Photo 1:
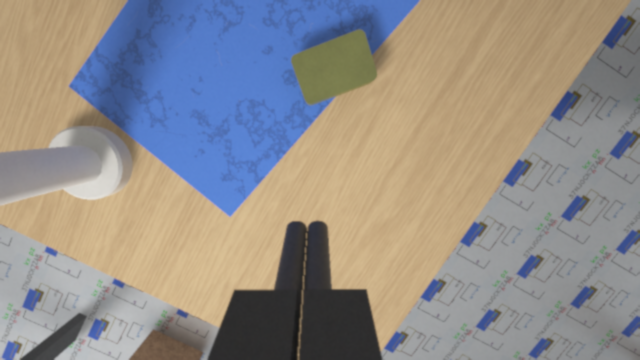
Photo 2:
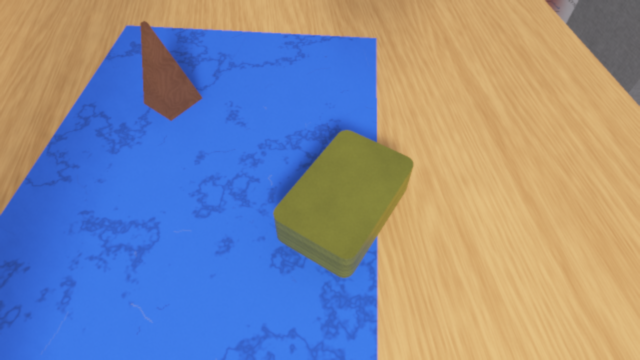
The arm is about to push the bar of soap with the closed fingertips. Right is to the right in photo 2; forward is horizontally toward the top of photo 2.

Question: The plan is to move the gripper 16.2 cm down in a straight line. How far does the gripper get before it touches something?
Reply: All the way
